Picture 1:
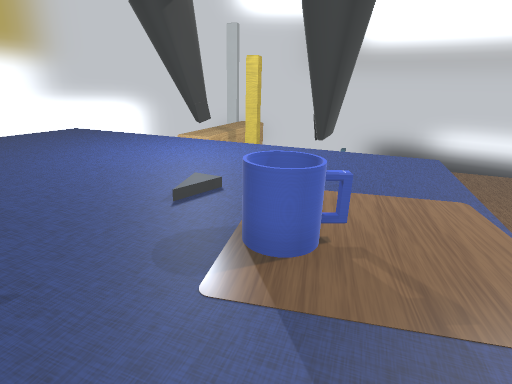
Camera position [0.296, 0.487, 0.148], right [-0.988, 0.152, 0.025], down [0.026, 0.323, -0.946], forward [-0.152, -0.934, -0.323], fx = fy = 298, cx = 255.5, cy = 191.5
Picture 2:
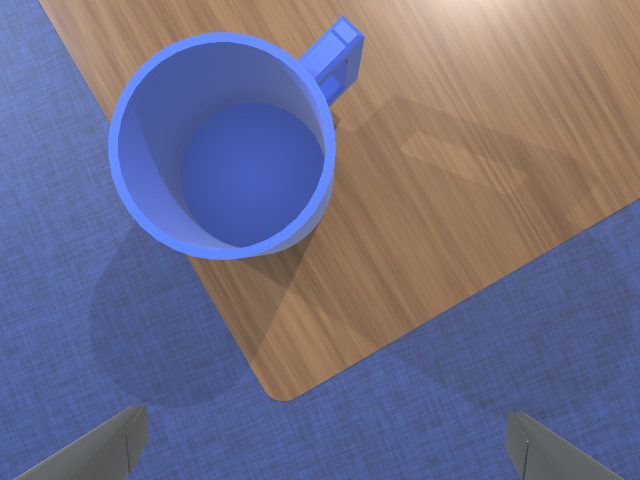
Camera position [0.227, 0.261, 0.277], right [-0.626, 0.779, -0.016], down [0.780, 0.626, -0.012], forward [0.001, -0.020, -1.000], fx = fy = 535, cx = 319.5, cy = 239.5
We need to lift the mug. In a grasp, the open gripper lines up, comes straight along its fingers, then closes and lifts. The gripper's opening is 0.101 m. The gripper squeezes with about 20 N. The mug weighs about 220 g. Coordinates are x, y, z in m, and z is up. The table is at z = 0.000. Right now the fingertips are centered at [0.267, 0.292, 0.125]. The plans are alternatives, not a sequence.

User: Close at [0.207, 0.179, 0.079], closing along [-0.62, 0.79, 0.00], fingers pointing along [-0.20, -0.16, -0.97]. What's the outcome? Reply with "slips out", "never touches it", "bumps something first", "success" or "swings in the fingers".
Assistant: slips out

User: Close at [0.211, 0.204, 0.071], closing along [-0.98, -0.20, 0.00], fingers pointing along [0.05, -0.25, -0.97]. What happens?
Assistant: A finger hits the mug on the way in.

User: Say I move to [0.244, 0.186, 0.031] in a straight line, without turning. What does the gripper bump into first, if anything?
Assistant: The mug

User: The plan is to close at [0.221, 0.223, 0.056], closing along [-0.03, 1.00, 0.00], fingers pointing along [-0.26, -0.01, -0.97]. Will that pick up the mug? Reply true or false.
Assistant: false

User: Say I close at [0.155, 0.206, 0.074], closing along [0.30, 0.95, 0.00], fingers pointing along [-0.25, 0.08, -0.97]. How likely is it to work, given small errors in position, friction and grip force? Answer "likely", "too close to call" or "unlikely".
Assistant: unlikely

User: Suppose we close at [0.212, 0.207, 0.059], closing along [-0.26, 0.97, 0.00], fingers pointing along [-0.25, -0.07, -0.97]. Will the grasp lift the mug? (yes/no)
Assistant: yes

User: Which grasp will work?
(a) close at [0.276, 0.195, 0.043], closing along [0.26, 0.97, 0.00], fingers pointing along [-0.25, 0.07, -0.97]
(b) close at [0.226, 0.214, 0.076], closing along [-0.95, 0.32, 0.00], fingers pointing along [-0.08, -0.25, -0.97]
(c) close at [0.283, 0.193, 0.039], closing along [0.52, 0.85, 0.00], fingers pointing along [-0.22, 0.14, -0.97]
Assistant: (b)

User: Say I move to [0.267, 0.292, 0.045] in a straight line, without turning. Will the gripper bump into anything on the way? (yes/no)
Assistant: no

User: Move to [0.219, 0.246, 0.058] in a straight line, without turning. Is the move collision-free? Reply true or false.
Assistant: false

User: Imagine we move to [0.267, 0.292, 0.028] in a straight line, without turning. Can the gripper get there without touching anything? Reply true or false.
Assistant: true

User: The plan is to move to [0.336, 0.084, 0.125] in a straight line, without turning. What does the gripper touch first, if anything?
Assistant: Nothing
